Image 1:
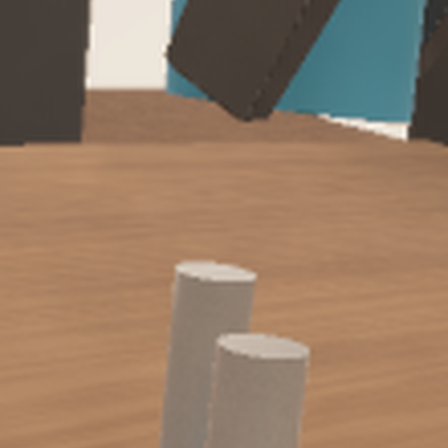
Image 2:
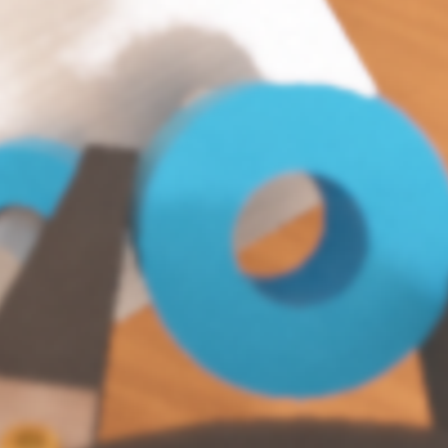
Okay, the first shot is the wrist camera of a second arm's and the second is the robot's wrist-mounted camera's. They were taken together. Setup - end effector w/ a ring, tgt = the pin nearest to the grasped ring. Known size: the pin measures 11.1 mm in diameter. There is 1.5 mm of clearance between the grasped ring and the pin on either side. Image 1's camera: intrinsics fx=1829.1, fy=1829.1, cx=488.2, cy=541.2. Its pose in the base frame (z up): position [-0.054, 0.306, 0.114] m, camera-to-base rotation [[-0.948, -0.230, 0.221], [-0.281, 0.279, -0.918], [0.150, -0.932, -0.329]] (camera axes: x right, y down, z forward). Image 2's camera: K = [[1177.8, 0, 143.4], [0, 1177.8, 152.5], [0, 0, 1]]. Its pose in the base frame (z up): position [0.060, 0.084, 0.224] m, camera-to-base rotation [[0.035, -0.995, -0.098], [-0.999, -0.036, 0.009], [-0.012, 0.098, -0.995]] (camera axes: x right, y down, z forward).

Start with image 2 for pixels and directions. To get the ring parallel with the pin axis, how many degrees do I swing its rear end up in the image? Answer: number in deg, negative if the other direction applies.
-2.4

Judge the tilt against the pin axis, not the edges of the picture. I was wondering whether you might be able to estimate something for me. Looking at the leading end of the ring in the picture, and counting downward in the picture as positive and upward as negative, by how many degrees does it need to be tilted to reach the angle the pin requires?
-2.4°

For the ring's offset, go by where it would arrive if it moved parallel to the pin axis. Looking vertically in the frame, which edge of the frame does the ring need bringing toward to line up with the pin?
The top edge

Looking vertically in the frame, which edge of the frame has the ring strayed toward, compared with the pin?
The bottom edge

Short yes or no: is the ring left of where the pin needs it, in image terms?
No
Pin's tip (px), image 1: [216, 271]
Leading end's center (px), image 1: [288, 108]
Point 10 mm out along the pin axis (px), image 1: [223, 200]
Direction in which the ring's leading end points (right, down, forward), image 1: [-0.13, 0.96, 0.24]
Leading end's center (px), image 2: [265, 217]
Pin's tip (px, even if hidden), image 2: [225, 145]
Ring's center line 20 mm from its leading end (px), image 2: [299, 238]
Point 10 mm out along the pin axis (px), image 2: [229, 152]
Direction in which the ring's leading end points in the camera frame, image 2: [-0.07, -0.06, 1.00]
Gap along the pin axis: 23.3 mm
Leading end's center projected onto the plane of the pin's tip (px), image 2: [250, 192]
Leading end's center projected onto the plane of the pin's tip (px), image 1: [269, 277]
